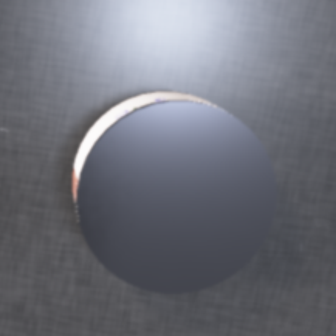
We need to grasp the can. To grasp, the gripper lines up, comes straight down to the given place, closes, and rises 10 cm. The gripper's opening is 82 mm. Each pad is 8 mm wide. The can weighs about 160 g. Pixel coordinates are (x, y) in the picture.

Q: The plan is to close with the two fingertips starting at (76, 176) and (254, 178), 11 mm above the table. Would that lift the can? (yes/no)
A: no
